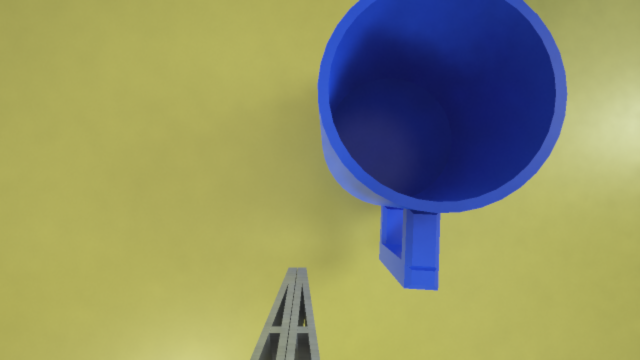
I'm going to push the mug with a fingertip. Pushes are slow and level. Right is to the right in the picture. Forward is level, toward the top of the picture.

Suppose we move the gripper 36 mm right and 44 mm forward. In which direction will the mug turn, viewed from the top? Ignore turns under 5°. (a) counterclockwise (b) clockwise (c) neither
c
